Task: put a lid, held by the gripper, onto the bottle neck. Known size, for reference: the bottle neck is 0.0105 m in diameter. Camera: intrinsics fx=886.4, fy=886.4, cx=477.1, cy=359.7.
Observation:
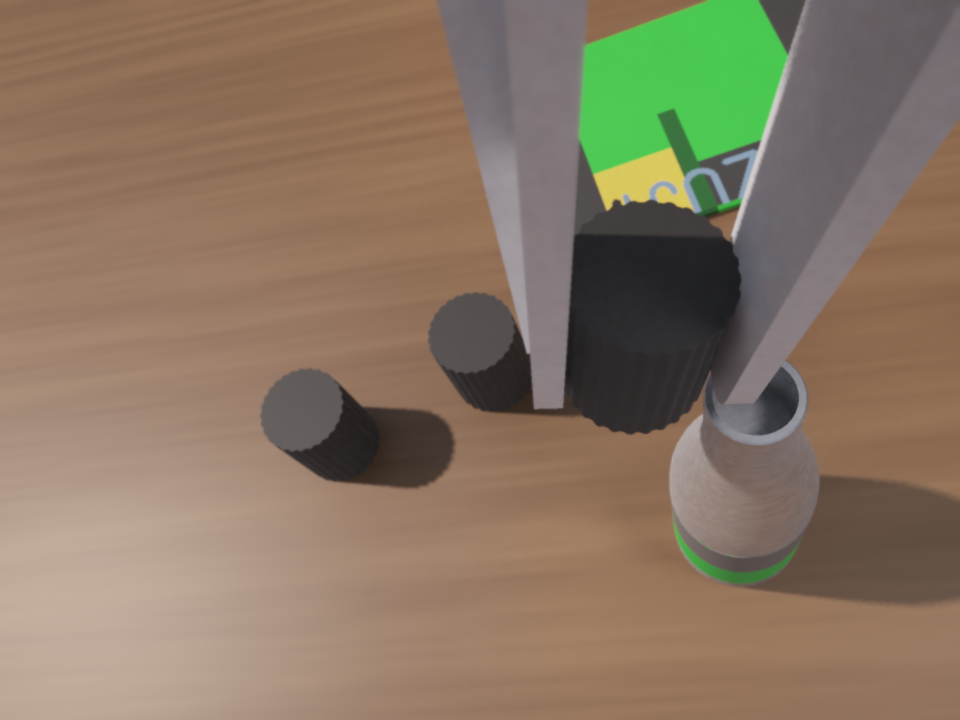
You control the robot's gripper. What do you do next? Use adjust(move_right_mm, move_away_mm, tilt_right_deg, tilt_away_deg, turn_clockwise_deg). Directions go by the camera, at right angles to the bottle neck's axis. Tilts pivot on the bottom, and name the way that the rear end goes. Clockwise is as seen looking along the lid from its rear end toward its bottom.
adjust(12.6, -2.4, -9, -2, 0)
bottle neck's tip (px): (755, 396)
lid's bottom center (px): (631, 366)
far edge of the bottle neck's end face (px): (752, 349)
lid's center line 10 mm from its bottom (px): (640, 323)
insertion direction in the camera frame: [0.23, 0.39, 0.89]
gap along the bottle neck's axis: 3.1 mm
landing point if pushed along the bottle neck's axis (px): (633, 377)
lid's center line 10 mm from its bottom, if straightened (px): (623, 326)
